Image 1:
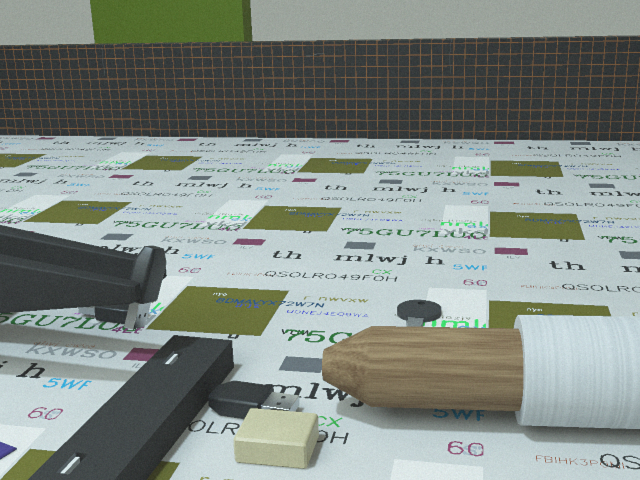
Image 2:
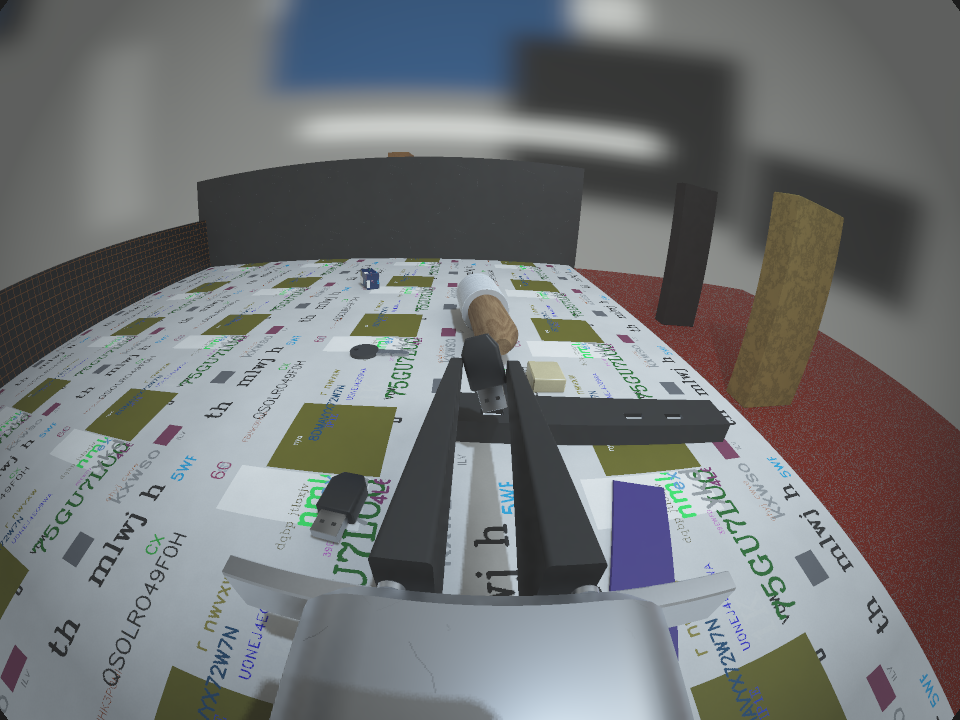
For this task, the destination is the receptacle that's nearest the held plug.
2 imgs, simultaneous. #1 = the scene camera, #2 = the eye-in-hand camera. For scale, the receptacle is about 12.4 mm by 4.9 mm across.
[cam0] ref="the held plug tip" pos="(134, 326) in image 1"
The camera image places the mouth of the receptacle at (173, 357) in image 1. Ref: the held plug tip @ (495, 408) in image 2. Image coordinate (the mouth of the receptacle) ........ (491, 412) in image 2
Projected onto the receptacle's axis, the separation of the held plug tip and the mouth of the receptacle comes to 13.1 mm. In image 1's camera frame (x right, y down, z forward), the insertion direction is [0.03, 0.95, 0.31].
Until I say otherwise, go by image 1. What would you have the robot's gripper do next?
Swing the held plug's top 19° left and 10° towards the camera, pivoting on its tip. Move the held plug 14.8 mm right and 7.5 mm towards the camera. Then guide it straight in.
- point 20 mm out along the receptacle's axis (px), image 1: (169, 314)
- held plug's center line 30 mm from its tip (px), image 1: (151, 259)
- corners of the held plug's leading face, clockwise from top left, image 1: (123, 327), (136, 323), (145, 326), (133, 330)
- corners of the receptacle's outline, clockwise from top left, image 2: (480, 409), (503, 410), (503, 415), (480, 414)
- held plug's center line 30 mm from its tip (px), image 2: (479, 348)
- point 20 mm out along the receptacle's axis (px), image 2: (494, 379)
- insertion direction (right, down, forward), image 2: [-0.05, 0.90, 0.44]
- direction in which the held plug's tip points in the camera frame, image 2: [0.25, 0.94, 0.22]
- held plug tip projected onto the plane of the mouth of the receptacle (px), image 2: (493, 430)
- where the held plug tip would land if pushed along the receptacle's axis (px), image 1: (137, 354)
